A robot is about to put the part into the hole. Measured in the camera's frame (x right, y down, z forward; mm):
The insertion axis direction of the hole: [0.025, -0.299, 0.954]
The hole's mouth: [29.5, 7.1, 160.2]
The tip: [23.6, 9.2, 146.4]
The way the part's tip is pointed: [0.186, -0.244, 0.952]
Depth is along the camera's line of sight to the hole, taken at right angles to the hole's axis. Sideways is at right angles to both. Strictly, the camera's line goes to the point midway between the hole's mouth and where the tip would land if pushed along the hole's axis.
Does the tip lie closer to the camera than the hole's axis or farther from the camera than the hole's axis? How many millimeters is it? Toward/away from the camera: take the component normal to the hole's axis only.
4 mm closer
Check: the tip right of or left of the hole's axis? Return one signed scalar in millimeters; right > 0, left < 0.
-4
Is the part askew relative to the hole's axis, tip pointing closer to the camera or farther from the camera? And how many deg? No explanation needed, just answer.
6 degrees farther
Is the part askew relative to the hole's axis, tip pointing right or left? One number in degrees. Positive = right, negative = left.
7
